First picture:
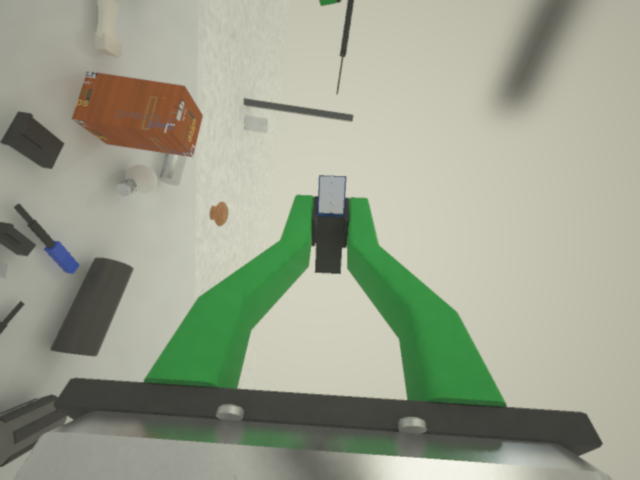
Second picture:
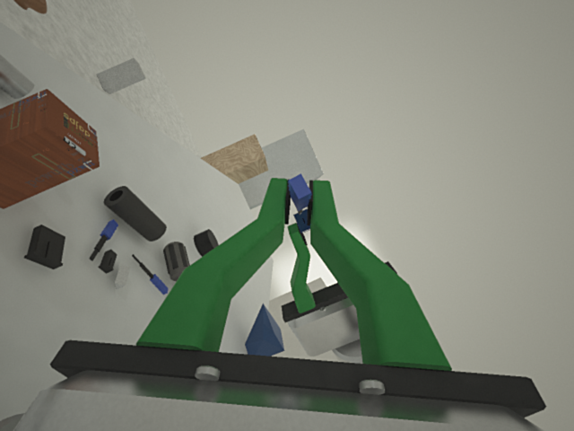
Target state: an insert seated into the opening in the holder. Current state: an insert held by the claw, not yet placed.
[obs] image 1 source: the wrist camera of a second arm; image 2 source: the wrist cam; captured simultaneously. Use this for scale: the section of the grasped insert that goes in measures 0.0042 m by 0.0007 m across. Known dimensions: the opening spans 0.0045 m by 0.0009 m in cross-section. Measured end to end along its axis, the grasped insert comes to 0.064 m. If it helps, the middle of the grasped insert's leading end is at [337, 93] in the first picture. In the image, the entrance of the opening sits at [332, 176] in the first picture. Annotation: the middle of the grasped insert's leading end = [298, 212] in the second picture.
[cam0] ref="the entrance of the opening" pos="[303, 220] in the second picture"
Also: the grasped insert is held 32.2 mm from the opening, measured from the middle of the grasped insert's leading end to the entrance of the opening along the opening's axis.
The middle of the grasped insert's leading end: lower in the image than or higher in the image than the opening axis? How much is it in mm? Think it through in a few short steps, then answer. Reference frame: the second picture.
Tip at [298, 212], opening at [303, 220]
Gap along the axis ≈ 32.2 mm
Pushed straight in, it lands at [301, 215]
Its miss has a component of 5.3 px up in the image
Scale that way ≈ 1.41 px/mm
Offset = 5.3 / 1.41 = 3.8 mm
Final answer: Higher, 3.8 mm

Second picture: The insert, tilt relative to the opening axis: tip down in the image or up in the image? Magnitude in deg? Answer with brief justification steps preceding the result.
Tip at [298, 212]
50 mm back along its center line: [299, 194]
If it were straight, that would be at [289, 202]
The difference has a component of 8.4 px up in the image
At about 2.47 px/mm, that's 8.4 / 2.47 = 3.4 mm
Its back end leans asin(3.4 / 50) = 4° that way, so its tip points down in the image
Final answer: Down, 4°

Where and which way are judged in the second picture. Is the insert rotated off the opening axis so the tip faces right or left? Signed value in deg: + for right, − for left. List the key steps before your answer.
Tip at [298, 212]
50 mm back along its center line: [299, 194]
If it were straight, that would be at [289, 202]
The difference has a component of 10.0 px right
At about 2.47 px/mm, that's 10.0 / 2.47 = 4.0 mm
Its back end leans asin(4.0 / 50) = 5° that way, so its tip points left
Final answer: -5
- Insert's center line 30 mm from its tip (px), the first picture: [349, 9]
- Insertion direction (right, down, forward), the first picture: [-0.04, 0.98, 0.18]
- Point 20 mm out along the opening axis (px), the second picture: [302, 219]
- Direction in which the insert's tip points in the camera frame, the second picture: [0.03, 0.13, 0.99]
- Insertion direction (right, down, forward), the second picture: [0.12, 0.06, 0.99]
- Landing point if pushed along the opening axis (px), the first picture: [332, 176]
